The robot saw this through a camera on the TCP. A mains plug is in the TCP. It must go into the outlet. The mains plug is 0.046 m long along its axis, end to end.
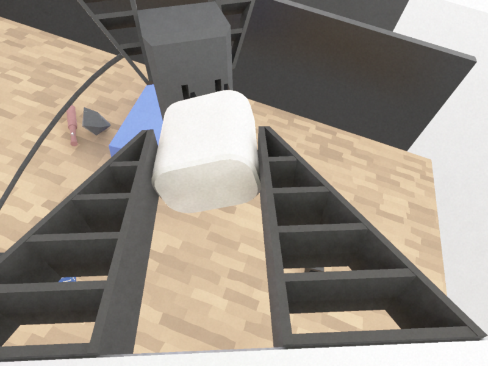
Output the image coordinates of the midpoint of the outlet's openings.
(202, 90)
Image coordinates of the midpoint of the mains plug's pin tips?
(211, 94)
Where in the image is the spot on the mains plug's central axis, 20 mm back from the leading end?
(210, 129)
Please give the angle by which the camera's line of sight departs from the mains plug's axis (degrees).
33
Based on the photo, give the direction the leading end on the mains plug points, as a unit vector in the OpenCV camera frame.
[-0.04, -0.75, 0.66]
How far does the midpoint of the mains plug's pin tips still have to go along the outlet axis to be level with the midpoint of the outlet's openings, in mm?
6.0 mm
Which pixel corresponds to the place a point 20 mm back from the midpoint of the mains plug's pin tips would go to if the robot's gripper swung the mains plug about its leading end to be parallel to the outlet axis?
(225, 127)
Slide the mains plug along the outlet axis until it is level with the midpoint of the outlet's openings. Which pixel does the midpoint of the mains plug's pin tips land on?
(208, 86)
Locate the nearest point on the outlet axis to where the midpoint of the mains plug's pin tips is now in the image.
(205, 99)
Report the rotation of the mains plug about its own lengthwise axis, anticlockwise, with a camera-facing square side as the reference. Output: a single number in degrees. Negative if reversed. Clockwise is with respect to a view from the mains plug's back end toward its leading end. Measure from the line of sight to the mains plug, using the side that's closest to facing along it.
21
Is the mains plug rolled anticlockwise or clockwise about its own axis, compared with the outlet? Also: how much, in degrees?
14° anticlockwise
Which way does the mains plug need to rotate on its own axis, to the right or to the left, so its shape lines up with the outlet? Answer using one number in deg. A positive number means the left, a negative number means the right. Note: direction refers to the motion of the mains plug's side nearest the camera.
-14
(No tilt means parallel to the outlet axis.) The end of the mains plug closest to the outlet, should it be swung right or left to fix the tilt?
It should be swung left.
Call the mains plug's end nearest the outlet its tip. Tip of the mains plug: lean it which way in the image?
Left
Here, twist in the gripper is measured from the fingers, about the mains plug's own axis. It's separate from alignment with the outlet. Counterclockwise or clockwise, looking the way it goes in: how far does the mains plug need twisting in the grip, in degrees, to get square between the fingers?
clockwise, 14 degrees
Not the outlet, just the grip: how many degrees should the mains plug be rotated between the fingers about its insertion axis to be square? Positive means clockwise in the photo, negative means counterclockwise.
14°
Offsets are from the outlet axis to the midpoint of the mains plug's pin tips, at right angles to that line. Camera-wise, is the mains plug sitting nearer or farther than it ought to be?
nearer
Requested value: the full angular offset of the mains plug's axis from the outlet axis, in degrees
14
